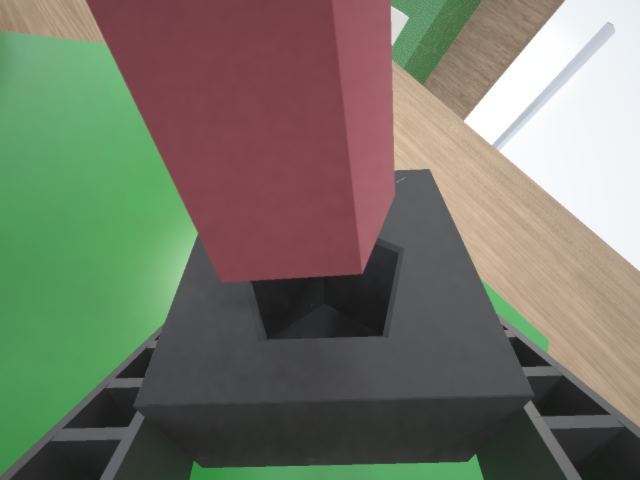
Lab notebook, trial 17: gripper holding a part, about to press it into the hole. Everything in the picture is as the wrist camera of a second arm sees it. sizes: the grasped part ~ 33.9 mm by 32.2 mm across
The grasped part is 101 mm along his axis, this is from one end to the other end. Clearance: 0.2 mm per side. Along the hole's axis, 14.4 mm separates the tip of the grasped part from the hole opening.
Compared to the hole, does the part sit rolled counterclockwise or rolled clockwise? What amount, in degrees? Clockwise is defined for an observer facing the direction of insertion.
clockwise, 4.4°
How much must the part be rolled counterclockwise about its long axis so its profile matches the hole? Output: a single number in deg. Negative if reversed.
4.4
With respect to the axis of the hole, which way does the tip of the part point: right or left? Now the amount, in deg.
right, 6.4°
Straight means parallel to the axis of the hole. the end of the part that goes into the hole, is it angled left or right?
right
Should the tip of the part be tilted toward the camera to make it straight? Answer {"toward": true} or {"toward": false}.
{"toward": false}
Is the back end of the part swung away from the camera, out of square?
Yes
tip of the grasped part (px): x=301, y=220
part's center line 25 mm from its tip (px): x=265, y=67
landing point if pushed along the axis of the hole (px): x=306, y=273
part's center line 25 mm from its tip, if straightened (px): x=285, y=69
